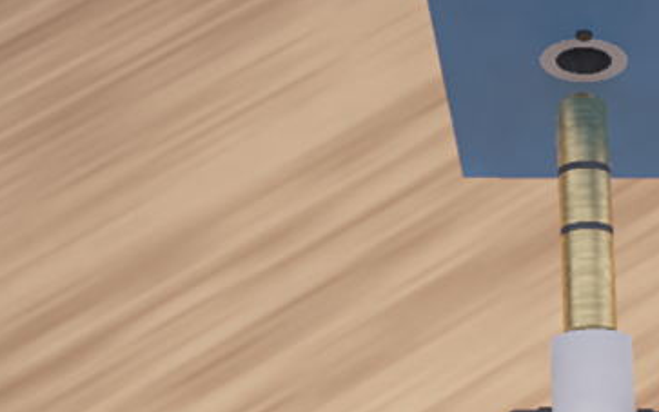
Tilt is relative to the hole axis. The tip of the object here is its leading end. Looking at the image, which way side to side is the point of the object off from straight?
Left
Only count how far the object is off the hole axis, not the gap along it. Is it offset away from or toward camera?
Away
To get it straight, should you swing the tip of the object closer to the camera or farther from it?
farther
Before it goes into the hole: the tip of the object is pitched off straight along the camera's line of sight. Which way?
Toward the lens
